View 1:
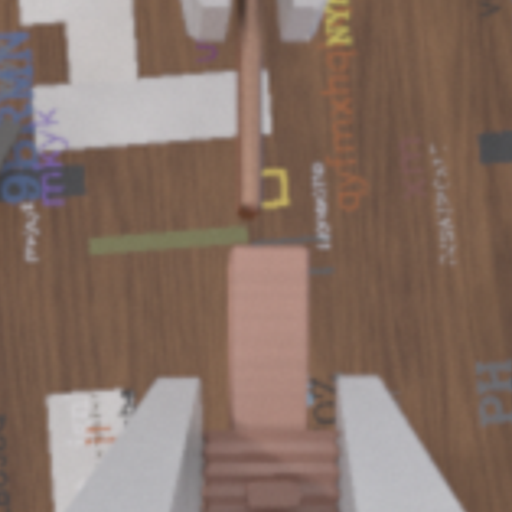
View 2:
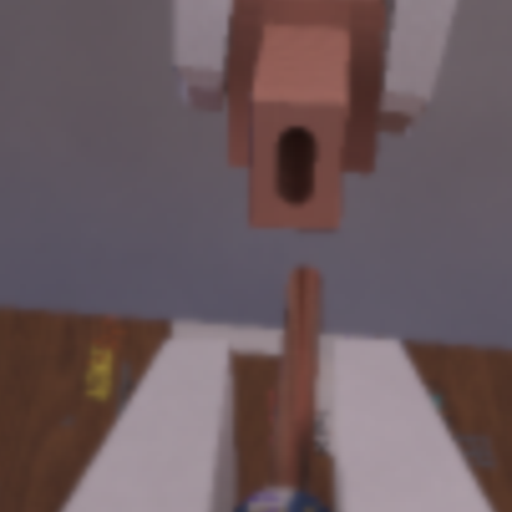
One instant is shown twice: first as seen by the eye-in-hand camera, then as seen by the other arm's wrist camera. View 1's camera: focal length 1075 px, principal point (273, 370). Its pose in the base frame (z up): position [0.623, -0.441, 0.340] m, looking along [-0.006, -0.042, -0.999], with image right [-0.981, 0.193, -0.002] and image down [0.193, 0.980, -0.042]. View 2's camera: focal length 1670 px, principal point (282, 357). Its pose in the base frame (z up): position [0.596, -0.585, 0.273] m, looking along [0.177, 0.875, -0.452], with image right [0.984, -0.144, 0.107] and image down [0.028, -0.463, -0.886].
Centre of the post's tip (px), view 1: (249, 215)
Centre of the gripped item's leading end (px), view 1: (266, 256)
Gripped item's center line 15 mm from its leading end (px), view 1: (266, 396)
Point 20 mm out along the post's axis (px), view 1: (250, 387)
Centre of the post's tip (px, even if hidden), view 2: (305, 297)
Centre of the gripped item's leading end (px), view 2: (296, 166)
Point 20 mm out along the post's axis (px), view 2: (313, 198)
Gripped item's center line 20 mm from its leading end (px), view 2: (304, 82)
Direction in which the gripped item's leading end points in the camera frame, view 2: [-0.05, 0.49, -0.87]
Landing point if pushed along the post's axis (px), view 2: (292, 198)
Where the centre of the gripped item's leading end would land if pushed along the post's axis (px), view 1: (265, 197)
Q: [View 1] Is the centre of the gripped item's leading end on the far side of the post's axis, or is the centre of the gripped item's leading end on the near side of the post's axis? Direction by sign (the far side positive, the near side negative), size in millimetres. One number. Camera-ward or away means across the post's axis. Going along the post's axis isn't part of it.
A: -8.6
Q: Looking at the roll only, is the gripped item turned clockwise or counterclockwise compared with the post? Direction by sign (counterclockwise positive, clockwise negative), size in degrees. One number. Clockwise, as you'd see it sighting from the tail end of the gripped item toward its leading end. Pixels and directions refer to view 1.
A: 3
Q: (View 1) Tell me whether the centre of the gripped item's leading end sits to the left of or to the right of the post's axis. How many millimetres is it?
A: Right, 1.8 mm
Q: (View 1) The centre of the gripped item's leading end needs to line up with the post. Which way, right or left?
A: Left
